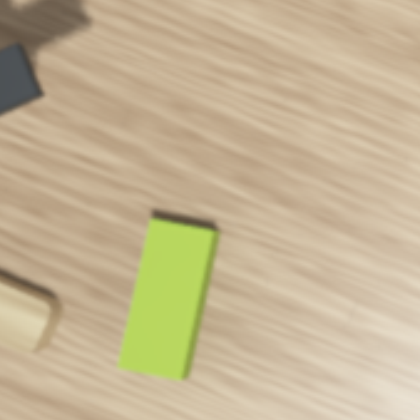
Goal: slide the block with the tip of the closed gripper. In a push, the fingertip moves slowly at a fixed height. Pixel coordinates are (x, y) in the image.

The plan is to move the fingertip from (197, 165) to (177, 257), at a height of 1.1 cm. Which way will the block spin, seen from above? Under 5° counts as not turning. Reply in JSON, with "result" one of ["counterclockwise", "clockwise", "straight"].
{"result": "straight"}
